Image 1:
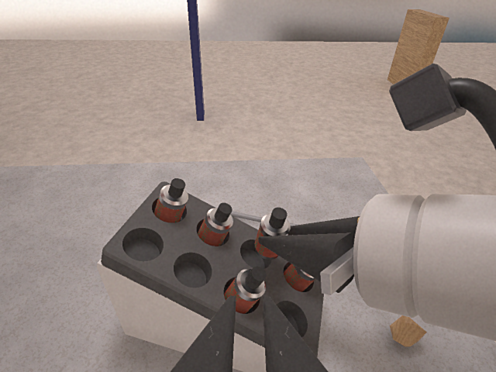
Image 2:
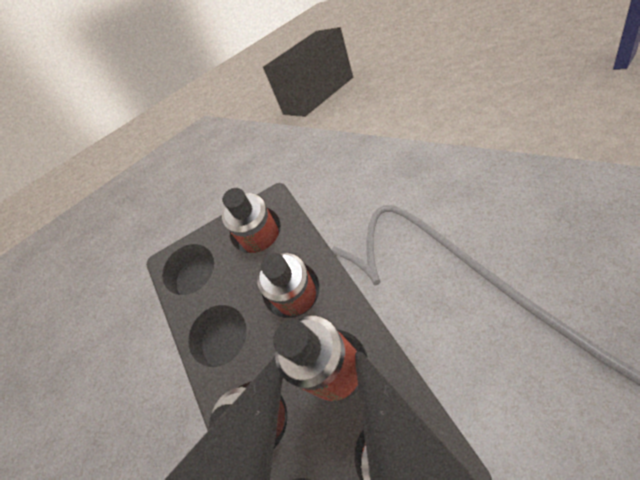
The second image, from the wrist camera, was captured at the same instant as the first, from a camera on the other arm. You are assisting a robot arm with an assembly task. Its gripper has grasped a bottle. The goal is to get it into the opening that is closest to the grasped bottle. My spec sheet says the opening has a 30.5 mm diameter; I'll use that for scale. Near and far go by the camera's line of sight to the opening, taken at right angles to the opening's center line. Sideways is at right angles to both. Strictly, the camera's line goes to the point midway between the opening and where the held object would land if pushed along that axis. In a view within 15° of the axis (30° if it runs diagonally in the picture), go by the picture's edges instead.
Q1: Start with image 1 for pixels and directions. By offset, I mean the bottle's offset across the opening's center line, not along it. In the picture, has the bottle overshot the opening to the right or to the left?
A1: It has overshot to the right.
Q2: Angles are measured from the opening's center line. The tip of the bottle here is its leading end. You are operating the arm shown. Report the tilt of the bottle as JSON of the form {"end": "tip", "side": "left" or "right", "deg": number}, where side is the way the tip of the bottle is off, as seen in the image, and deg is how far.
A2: {"end": "tip", "side": "right", "deg": 10.5}
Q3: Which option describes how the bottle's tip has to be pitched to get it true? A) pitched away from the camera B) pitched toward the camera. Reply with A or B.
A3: B
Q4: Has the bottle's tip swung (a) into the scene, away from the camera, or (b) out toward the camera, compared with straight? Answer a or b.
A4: a
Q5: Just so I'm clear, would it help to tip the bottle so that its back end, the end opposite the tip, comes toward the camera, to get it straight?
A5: No
